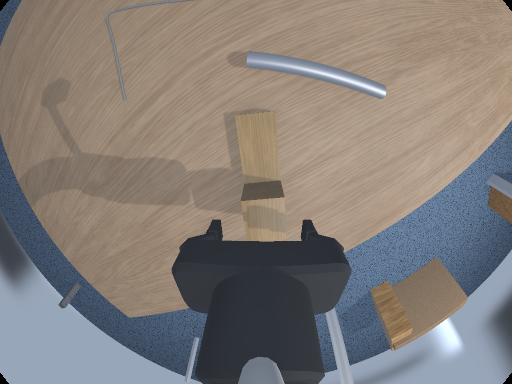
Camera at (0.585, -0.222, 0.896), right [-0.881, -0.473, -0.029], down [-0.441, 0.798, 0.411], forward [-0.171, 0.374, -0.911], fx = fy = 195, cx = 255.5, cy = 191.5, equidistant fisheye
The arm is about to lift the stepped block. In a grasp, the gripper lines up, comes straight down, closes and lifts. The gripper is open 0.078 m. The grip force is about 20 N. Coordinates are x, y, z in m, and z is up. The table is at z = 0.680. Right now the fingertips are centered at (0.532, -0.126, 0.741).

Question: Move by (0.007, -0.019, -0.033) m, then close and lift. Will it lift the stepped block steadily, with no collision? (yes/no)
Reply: yes

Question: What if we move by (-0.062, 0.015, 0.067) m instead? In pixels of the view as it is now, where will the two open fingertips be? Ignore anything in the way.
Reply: (270, 313) and (355, 304)

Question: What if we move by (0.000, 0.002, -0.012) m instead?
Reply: (223, 223) and (298, 223)
